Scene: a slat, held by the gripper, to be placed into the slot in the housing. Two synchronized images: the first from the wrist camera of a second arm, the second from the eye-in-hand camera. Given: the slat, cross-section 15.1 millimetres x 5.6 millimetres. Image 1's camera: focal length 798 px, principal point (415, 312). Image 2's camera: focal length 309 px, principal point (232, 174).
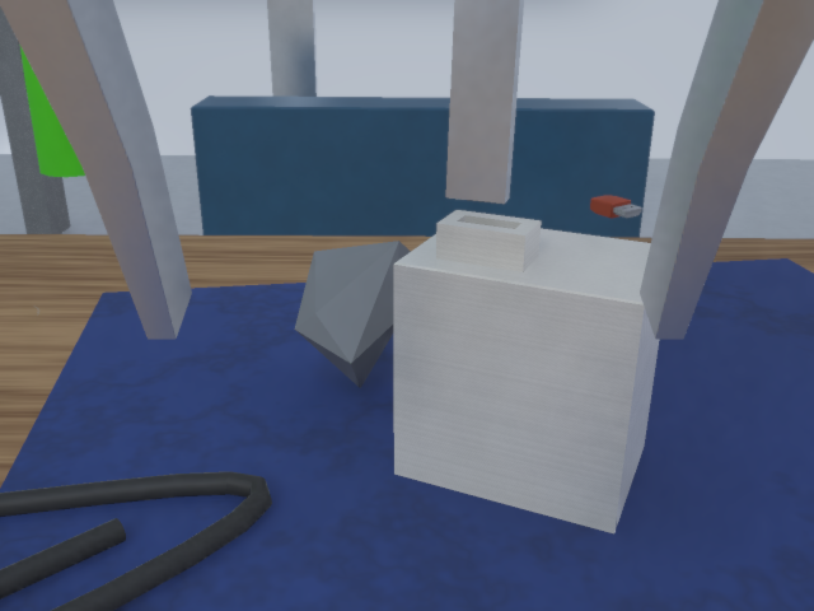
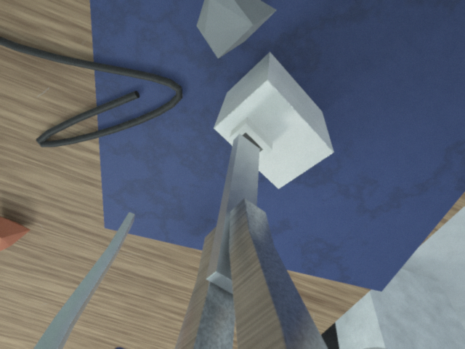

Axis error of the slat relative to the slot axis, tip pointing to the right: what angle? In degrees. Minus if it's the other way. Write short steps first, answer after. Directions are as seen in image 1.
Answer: Tip at (477, 198)
30 mm back along its center line: (484, 75)
If it were straight, that would be at (482, 75)
The difference has a component of 2.4 px to the right
At about 4.23 px/mm, that's 2.4 / 4.23 = 0.6 mm
Its tail end leans asin(0.6 / 30) = 1° that way, so its tip points to the left
Final answer: -1
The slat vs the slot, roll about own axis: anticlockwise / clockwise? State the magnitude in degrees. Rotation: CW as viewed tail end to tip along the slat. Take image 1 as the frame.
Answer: 7° anticlockwise
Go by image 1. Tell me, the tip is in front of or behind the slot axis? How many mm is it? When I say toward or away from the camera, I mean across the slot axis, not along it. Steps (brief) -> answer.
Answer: Image 1: tip at (477, 198), slot at (489, 222)
Image 2: tip at (246, 144), slot at (251, 143)
Let g be the gap along the axis, d the offset away from image 1's camera, and s the offset to the right in image 1
s ≈ -3.2 mm
In image 1 it looks 5.8 mm out along the axis: 0.96 g + 0.29 d = 5.8
In image 2 it looks 0.6 mm out along the axis: 0.49 g - 0.82 d + 0.31 s = 0.6
Solving: g = 5.6 mm, d = 1.4 mm
Final answer: 1.4 mm behind
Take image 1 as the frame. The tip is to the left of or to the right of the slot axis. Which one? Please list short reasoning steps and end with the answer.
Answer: Tip at (477, 198), slot at (489, 222)
Gap along the axis ≈ 5.6 mm
Pushed straight in, it lands at (476, 219)
Its miss has a component of 12.7 px to the left
Scale that way ≈ 3.95 px/mm
Offset = 12.7 / 3.95 = 3.2 mm
Final answer: Left
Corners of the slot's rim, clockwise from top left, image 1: (456, 221), (465, 215), (522, 222), (514, 229)
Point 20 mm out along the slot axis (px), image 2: (248, 161)
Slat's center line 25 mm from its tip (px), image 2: (243, 168)
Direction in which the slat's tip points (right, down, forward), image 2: [0.10, -0.57, 0.82]
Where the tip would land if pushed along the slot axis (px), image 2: (247, 139)
